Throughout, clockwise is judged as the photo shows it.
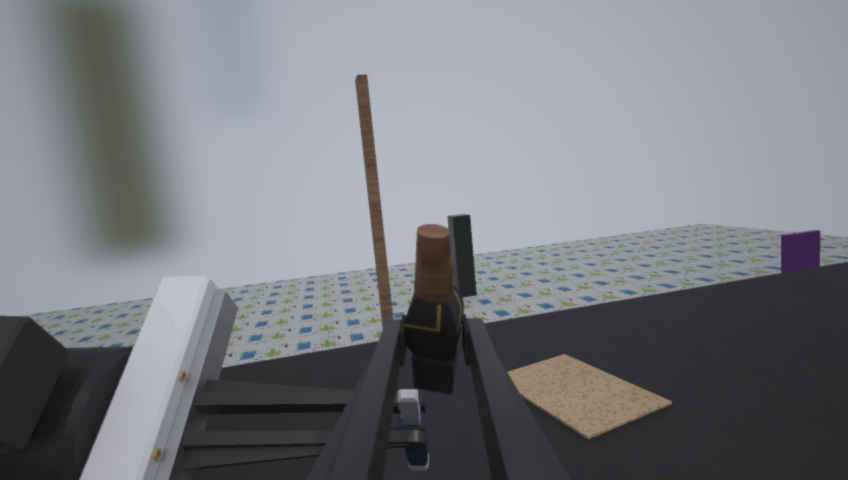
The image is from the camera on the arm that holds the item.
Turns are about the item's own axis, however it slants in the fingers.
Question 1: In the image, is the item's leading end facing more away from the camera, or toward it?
Away
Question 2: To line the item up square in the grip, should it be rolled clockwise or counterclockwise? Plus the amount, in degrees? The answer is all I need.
Counterclockwise, 13°
